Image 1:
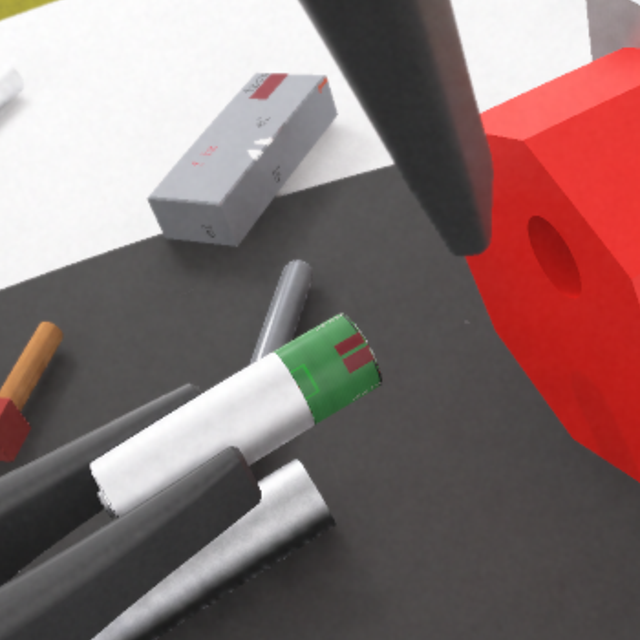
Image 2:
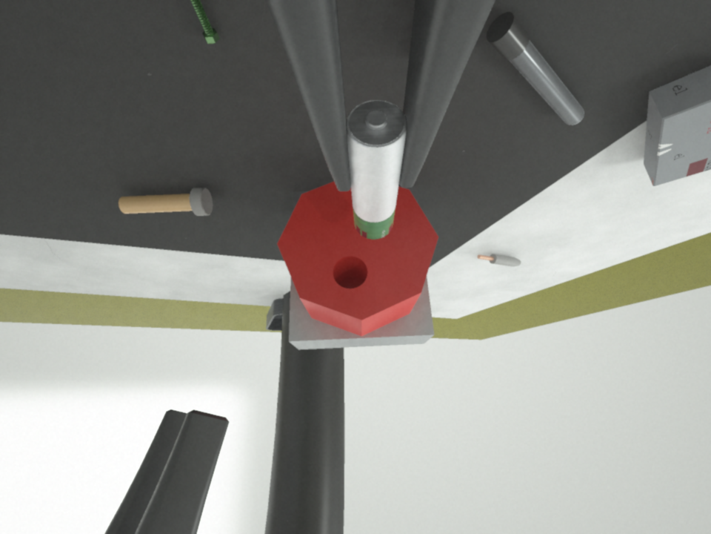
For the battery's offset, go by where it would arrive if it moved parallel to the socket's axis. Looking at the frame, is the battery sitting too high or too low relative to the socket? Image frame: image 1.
Too high
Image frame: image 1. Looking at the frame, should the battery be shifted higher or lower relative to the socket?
Lower
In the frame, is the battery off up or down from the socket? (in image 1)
up
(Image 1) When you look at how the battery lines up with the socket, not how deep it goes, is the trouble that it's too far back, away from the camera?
Yes
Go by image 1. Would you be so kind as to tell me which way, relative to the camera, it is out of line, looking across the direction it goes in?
Away from the camera
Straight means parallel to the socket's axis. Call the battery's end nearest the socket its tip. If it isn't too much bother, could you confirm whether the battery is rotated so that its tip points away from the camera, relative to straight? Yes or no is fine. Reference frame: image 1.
Yes
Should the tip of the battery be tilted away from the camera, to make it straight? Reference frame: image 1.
No
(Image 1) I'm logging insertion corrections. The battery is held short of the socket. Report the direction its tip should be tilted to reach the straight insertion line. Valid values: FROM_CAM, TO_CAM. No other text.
TO_CAM
